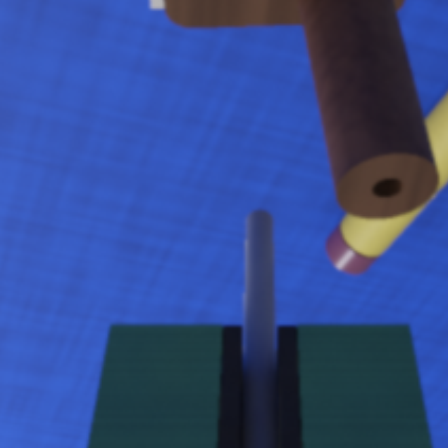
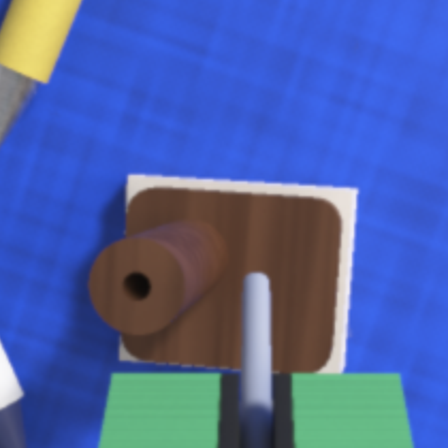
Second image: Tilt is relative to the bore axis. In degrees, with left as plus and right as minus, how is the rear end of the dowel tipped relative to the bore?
-6°
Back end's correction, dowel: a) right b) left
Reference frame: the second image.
b
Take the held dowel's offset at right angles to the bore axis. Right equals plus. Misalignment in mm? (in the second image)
19.2 mm
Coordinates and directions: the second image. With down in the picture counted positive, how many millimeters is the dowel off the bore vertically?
-1.0 mm
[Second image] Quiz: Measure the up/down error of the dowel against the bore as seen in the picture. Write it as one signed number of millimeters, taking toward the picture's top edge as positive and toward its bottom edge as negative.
+1.0 mm
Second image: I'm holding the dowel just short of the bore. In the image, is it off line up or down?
up
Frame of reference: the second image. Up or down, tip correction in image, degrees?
Down 23°
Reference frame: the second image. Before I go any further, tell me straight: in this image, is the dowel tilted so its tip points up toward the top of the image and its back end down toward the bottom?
Yes
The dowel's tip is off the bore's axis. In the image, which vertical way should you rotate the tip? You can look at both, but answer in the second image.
Down
